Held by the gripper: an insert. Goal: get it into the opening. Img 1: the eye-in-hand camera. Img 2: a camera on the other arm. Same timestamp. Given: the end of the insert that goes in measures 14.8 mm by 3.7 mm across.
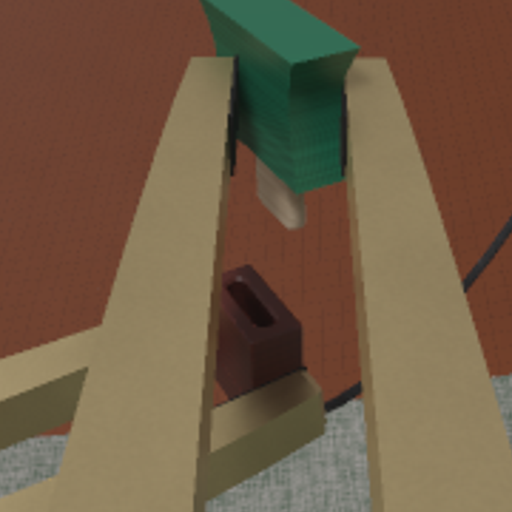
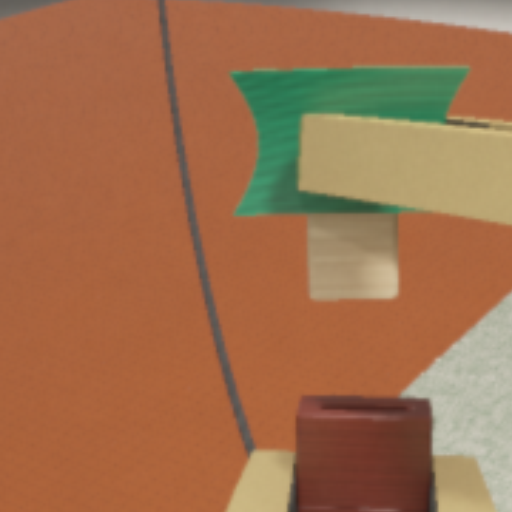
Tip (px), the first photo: [281, 210]
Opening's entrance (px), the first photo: [250, 301]
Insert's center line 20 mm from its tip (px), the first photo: [276, 112]
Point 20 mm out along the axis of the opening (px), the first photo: [246, 212]
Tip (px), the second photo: [353, 296]
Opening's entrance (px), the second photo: [365, 405]
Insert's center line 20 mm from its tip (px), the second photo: [351, 176]
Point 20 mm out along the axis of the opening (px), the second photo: [368, 285]
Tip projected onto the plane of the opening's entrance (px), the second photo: [351, 389]
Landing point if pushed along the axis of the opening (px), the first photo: [283, 281]
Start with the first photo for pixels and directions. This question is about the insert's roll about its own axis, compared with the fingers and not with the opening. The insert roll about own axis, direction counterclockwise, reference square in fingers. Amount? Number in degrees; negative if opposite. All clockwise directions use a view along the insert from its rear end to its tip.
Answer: 27
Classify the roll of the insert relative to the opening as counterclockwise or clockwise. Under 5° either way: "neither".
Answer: neither
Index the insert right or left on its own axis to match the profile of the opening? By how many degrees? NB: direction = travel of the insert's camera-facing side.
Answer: 1° right
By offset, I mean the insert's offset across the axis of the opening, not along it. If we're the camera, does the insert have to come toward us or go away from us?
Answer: toward us
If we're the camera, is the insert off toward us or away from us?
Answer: away from us
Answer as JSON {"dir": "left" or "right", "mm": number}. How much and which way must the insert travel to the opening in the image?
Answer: {"dir": "left", "mm": 6.3}
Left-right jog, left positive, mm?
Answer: 6.3 mm
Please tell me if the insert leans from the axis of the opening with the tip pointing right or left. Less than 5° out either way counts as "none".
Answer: none
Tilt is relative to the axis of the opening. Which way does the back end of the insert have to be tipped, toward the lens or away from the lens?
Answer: Toward the lens
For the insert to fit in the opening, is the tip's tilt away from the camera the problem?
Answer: No
